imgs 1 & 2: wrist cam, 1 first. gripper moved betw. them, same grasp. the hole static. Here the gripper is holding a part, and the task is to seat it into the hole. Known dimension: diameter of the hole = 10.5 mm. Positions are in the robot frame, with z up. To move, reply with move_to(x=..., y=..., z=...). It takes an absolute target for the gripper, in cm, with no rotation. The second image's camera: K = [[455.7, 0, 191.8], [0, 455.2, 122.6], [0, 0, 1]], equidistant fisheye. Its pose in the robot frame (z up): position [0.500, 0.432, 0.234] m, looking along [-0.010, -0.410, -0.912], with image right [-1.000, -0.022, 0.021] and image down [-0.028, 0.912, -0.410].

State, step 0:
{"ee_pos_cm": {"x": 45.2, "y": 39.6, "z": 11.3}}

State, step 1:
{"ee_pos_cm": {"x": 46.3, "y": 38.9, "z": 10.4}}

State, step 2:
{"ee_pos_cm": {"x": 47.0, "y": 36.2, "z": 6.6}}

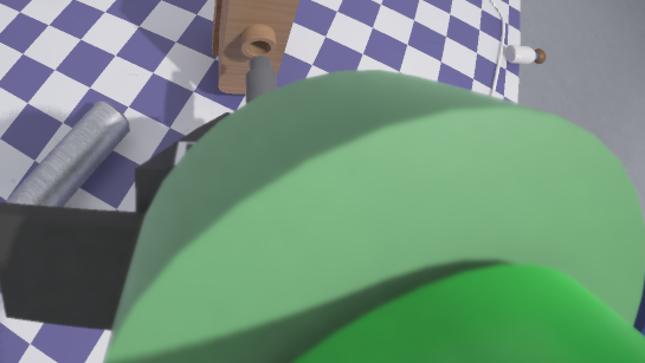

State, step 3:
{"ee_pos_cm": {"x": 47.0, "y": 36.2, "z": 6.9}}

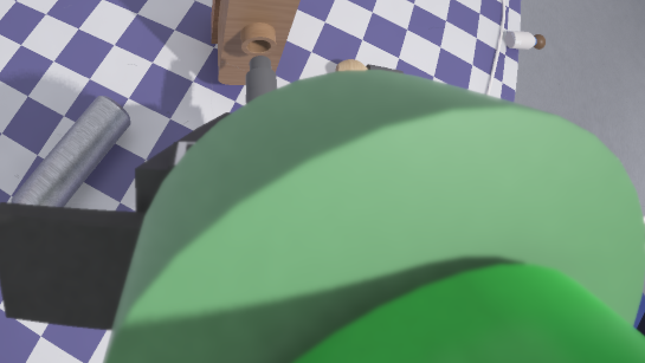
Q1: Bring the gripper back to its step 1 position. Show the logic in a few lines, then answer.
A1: Now at {"x": 47.0, "y": 36.2, "z": 6.9}
Move by {"x": -0.7, "y": 2.7, "z": 3.5}
x: 47.0 - 0.7 = 46.3
y: 36.2 + 2.7 = 38.9
z: 6.9 + 3.5 = 10.4
Answer: move_to(x=46.3, y=38.9, z=10.4)
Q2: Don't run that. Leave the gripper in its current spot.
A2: move_to(x=47.0, y=36.2, z=6.9)
